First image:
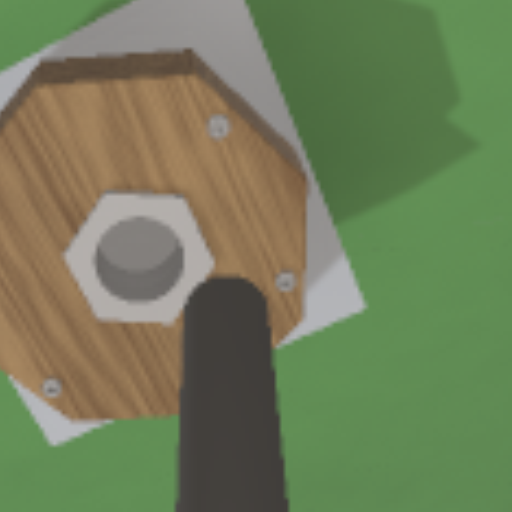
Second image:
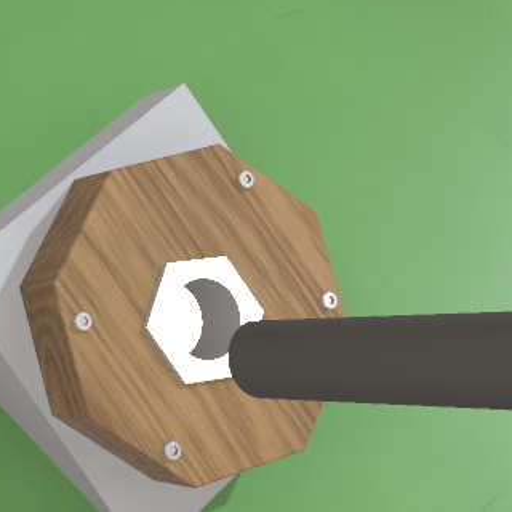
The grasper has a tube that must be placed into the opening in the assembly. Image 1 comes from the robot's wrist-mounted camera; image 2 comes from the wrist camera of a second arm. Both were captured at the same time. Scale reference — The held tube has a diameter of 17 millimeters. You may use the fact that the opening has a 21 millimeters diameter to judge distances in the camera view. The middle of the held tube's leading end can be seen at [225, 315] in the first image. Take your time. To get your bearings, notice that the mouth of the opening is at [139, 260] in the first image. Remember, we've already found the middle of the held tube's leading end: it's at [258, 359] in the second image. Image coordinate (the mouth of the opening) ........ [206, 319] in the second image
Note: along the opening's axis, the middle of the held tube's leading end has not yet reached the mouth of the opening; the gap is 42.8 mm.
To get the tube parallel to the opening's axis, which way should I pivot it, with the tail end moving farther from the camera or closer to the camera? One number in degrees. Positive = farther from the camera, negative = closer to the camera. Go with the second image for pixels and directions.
-4

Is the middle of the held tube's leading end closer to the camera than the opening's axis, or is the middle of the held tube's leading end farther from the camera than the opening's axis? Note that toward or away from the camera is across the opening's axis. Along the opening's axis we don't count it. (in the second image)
closer

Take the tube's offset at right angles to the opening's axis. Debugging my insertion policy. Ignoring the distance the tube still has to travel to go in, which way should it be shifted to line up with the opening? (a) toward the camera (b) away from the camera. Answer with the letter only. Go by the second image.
b

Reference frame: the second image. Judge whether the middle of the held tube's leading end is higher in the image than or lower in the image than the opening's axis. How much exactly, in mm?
lower, 9.5 mm

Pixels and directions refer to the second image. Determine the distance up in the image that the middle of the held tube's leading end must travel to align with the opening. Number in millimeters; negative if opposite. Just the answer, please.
+9.5
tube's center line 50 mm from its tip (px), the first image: [230, 449]
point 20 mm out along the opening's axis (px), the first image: [141, 298]
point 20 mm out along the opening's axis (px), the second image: [251, 317]
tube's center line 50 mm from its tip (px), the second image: [433, 360]
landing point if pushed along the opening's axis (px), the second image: [158, 357]
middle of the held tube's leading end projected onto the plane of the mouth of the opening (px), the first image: [209, 232]
